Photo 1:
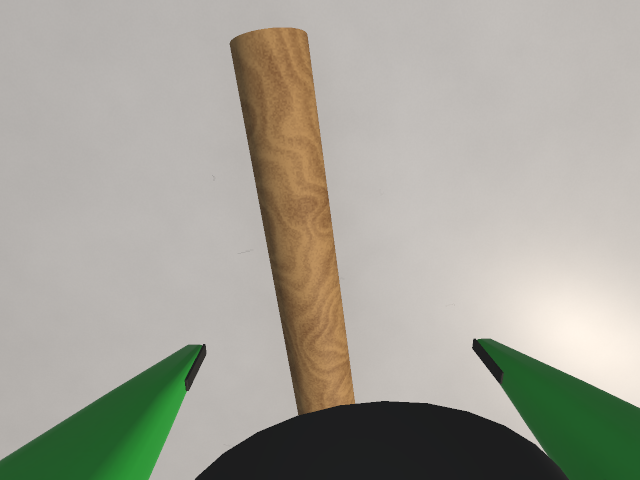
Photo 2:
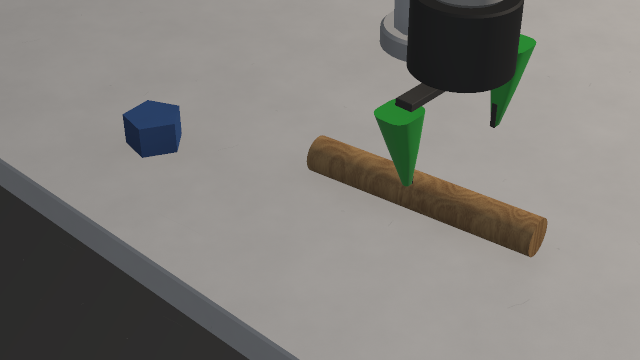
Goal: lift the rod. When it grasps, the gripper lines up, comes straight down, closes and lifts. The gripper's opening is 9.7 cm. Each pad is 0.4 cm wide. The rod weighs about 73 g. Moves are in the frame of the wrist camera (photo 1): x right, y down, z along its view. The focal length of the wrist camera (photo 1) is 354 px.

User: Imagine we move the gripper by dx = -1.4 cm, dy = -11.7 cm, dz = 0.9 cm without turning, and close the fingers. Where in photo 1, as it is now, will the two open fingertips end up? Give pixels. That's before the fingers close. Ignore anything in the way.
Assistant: (177, 39) and (426, 39)

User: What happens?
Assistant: A finger catches its edge, and pushes it aside.

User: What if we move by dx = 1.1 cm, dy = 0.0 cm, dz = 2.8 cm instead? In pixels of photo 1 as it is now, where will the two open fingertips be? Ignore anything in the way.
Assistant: (250, 329) and (470, 325)

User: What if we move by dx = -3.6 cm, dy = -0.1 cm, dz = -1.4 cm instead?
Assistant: (79, 358) and (380, 351)

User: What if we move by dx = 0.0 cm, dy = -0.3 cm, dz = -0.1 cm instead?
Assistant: (205, 341) and (473, 335)

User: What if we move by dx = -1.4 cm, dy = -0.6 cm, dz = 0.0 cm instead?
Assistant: (168, 333) and (435, 328)

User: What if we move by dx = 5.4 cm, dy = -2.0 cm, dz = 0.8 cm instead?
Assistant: (353, 291) and (601, 286)

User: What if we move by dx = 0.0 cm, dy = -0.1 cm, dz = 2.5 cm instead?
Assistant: (224, 328) and (448, 324)
